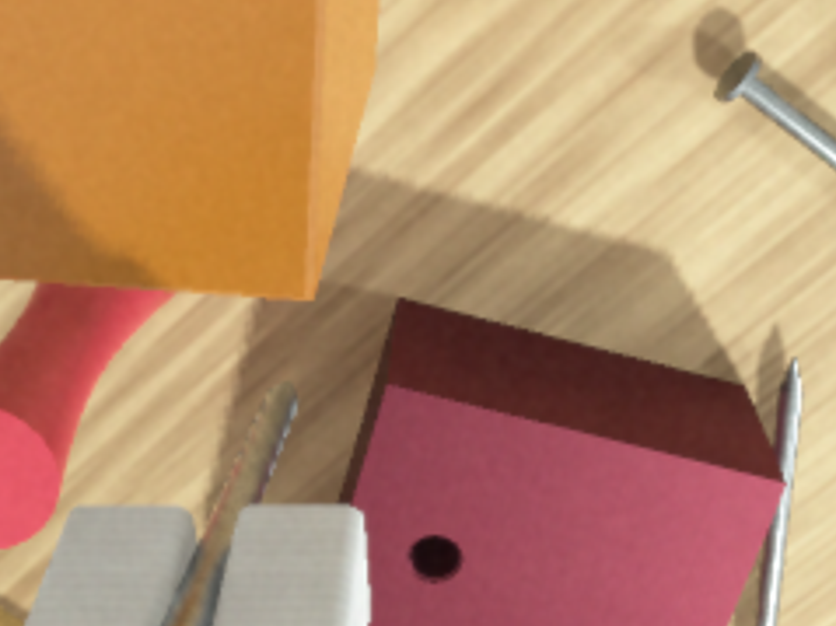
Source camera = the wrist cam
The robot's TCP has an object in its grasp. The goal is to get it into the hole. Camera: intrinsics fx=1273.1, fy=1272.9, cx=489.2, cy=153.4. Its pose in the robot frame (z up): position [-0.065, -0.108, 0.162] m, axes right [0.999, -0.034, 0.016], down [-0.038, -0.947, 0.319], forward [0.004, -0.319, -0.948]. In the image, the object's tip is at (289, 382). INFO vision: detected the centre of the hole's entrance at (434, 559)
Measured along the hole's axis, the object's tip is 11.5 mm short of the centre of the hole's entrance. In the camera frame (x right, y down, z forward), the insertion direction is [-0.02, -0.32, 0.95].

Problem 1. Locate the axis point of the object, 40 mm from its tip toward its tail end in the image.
(211, 568)
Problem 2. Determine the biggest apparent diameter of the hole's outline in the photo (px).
50 px
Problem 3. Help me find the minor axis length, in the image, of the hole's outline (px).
42 px
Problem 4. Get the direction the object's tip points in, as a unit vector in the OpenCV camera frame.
[0.00, -0.19, 0.98]
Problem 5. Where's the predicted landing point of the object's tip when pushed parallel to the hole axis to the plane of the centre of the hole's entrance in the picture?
(302, 334)
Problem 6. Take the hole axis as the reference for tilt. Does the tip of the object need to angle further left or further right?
Further left
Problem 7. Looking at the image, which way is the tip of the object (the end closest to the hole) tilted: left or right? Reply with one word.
right
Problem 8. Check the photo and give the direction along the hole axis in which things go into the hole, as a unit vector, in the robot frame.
[0.00, 0.00, -1.00]
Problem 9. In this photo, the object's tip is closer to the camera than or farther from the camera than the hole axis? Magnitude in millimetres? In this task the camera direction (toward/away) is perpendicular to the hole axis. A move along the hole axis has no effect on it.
closer, 29 mm
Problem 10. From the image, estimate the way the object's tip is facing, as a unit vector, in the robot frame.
[0.01, -0.13, -0.99]
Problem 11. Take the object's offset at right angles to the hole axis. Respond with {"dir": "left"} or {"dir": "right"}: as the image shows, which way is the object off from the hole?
{"dir": "left"}
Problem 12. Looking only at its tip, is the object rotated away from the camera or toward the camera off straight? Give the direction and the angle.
Away from the camera, 7°
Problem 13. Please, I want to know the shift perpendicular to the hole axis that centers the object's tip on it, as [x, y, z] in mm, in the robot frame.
[14.1, -32.1, 0.0]
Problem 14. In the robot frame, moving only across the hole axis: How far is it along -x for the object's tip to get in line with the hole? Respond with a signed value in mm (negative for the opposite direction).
-14
